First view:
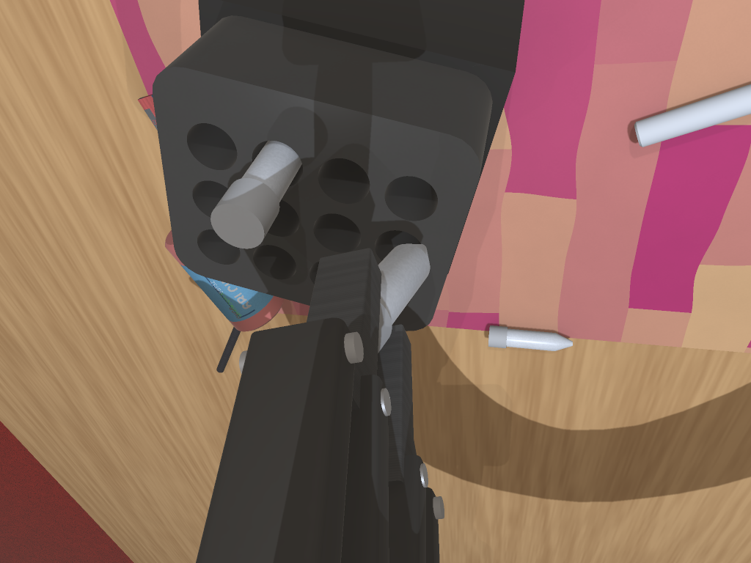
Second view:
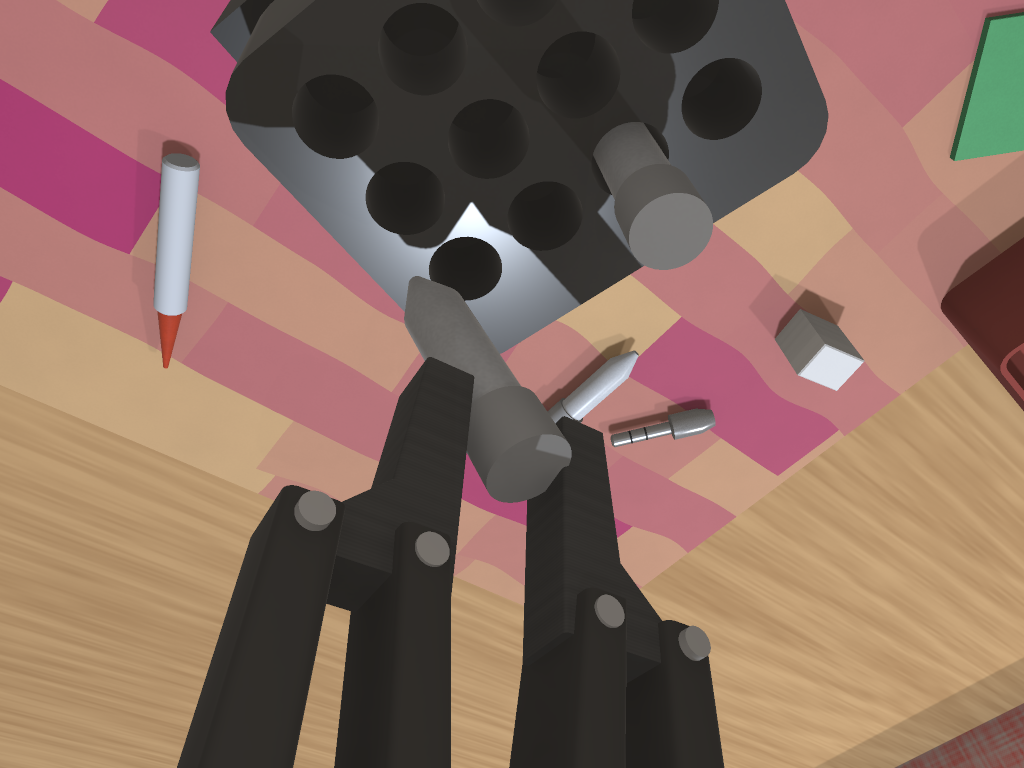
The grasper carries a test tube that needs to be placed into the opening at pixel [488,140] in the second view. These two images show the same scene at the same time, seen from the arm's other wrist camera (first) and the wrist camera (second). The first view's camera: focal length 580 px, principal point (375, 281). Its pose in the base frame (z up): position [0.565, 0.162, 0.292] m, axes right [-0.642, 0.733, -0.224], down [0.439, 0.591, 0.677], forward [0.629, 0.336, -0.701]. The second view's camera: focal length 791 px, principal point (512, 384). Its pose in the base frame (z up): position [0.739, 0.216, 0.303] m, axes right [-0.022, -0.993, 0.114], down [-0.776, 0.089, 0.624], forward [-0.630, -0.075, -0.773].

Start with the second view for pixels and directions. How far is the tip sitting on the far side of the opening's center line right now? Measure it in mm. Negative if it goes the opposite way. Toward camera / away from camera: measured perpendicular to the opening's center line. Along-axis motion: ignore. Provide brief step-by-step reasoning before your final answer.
The second view: tip at (415, 282), opening at (488, 140)
The first view: tip at (421, 248), opening at (337, 233)
Let g be the gap along the axis, d the offset away from the second view's camera, and s the offset to the right in the second view
s ≈ -17.3 mm
In the second view it looks 22.7 mm out along the axis: 0.38 g + 0.92 d + 0.13 s = 22.7
In the first view it looks -5.8 mm out along the axis: 0.67 g - 0.7 d - 0.23 s = -5.8
Solving: g = 9.6 mm, d = 23.2 mm
Answer: 23.2

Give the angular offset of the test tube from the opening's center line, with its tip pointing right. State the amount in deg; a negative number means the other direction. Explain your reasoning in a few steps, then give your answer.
Tip at (415, 282)
50 mm back along its center line: (521, 455)
If it were straight, that would be at (422, 459)
The difference has a component of 97.8 px right
At about 6.6 px/mm, that's 97.8 / 6.6 = 14.8 mm
Its back end leans asin(14.8 / 50) = 17° that way, so its tip points left
Answer: -17

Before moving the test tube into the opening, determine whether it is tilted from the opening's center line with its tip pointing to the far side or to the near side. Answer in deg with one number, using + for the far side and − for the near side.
-5

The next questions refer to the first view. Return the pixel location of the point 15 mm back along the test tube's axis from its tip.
(403, 271)

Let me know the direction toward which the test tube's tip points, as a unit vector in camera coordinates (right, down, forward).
[0.39, -0.44, 0.81]

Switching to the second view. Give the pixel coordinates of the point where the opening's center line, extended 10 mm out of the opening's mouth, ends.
(493, 161)

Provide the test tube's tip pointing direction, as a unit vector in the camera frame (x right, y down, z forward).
[-0.41, -0.62, 0.67]

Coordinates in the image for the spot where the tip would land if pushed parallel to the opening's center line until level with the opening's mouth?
(414, 257)

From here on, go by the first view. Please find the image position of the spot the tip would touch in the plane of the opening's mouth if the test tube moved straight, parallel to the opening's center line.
(427, 228)

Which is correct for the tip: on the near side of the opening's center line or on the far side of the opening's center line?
near side

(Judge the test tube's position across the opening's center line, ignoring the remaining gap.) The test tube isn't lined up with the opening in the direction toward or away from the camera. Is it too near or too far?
Too near

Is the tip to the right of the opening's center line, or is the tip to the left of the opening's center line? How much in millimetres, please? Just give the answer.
25.3 mm right

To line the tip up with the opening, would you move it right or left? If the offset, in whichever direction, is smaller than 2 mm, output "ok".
left
